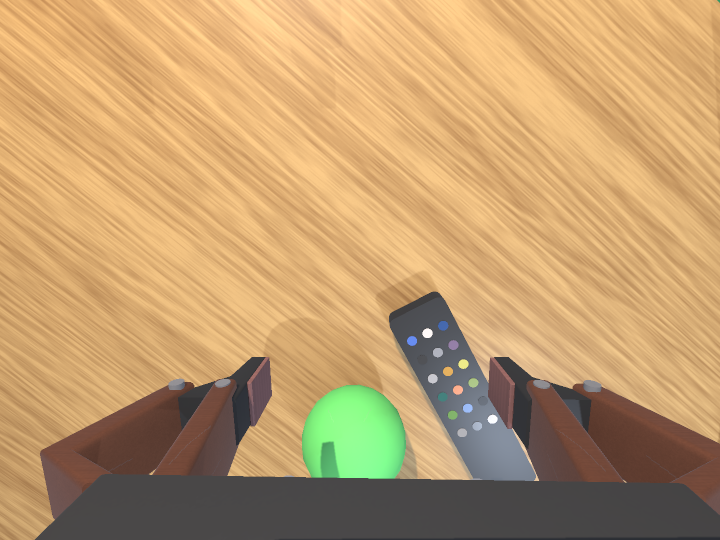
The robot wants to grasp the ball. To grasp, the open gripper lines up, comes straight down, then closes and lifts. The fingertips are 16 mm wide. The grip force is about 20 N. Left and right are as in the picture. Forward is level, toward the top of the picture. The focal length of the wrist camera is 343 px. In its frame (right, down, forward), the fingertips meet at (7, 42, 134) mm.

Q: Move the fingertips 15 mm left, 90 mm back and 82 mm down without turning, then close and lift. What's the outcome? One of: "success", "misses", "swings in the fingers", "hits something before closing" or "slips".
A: success

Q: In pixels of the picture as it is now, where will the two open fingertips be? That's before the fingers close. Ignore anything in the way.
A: (290, 440) and (416, 442)

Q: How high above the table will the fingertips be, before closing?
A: 39 mm

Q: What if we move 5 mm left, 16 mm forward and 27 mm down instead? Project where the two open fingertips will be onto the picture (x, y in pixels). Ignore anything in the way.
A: (275, 315) and (459, 314)

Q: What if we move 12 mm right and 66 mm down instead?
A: (325, 322) and (472, 321)
